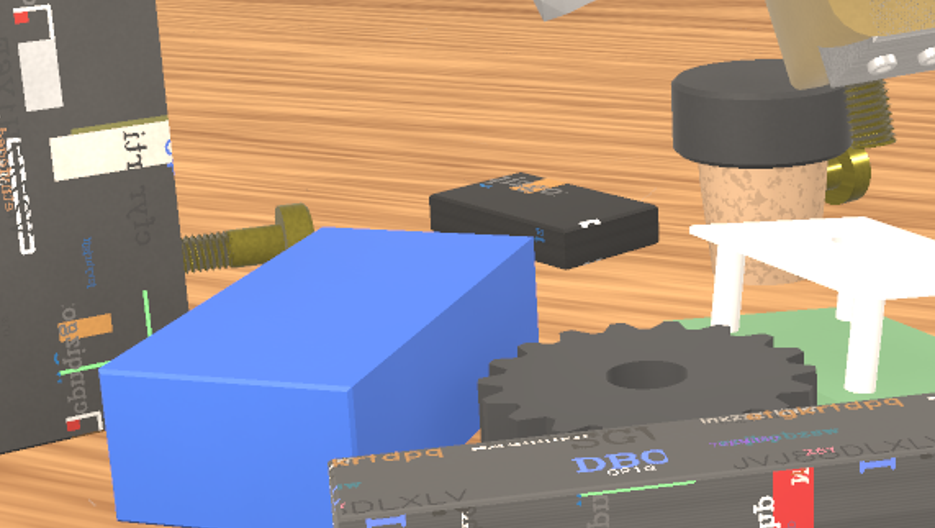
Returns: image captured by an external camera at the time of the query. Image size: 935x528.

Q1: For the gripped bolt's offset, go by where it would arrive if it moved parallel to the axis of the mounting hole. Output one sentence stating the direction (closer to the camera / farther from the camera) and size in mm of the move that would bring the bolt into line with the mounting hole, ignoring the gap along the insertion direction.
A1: Move it 4.3 mm farther from the camera.

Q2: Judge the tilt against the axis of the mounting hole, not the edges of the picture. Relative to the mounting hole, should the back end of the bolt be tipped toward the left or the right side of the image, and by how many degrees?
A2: Toward the right side, 15 degrees

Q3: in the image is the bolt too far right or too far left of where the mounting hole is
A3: too far right

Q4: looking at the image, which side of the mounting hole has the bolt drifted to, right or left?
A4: right

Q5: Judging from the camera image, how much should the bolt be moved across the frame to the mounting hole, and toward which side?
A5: 1.6 mm toward the left
